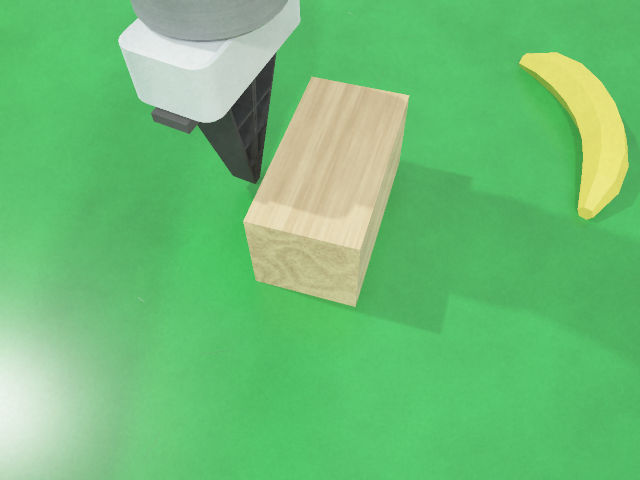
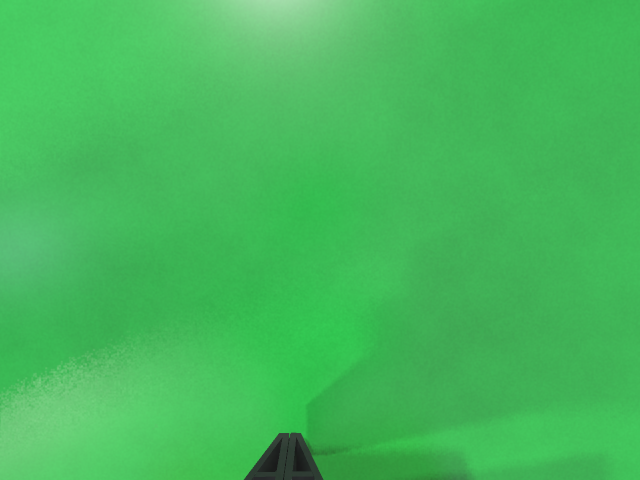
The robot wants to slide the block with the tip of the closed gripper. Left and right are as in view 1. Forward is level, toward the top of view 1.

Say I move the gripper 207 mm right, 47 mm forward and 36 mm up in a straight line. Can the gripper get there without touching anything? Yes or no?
No
